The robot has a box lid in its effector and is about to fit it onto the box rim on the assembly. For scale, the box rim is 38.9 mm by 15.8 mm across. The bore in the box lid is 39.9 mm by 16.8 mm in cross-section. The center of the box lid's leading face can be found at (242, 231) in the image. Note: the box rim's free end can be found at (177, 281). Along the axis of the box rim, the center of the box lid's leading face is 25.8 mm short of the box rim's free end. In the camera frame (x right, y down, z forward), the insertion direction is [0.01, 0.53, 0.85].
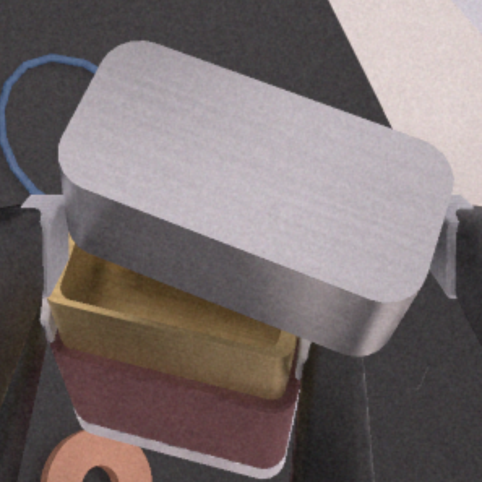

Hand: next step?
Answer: Swing the box lid's back end 4° left, pivoting on its leading end. Roll it 7° counterclockwise, as seen from its back end. Shift the box lid 0.0095 m left and 0.0035 m farther from the camera. Then slide it straight on.
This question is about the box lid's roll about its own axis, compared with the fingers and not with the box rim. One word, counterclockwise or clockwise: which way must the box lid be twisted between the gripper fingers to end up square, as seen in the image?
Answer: counterclockwise
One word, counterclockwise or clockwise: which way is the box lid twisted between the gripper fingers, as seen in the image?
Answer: clockwise
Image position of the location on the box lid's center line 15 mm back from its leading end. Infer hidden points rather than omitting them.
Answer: (252, 181)
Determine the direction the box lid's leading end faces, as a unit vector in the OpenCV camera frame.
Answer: [-0.05, 0.52, 0.85]
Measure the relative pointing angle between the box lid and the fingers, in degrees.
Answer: 38°
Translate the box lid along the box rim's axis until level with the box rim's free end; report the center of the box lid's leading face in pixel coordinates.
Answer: (239, 301)
